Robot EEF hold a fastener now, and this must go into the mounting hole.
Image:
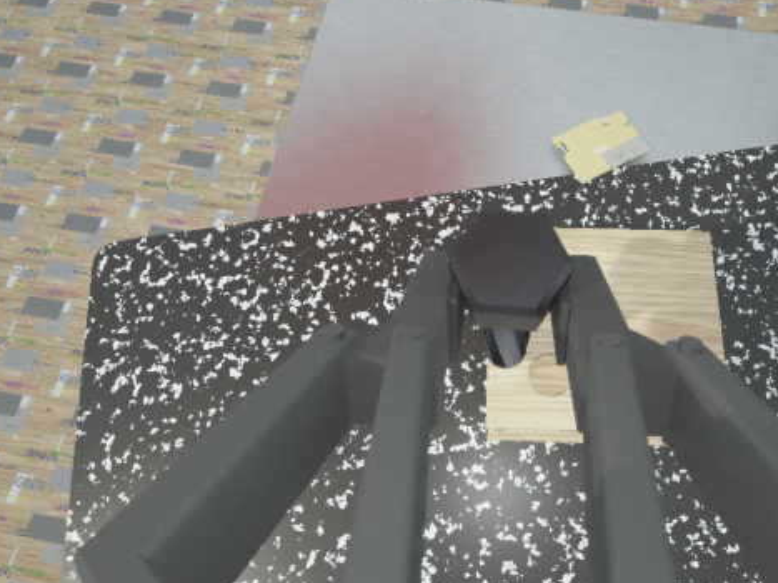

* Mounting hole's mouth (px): (550, 374)
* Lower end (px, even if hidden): (505, 348)
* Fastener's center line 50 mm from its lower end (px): (507, 312)
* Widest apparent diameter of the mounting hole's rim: 45 px
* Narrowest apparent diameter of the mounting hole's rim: 43 px
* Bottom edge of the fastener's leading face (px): (505, 367)
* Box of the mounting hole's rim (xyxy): [528, 352, 572, 397]
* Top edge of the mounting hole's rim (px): (549, 352)
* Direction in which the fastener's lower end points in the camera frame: [0.02, 0.35, 0.94]
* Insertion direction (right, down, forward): [0.01, 0.37, 0.93]
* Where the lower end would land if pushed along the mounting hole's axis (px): (504, 355)
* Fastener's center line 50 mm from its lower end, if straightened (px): (508, 309)

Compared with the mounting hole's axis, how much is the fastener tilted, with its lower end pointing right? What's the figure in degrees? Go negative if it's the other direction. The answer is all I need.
0

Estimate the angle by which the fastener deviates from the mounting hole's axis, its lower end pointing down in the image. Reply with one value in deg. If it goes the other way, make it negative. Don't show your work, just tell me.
-1

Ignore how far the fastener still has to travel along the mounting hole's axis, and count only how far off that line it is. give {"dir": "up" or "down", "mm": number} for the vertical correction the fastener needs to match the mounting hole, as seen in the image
{"dir": "down", "mm": 7.4}

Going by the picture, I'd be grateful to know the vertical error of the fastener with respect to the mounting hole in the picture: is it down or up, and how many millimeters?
Up, 7.4 mm
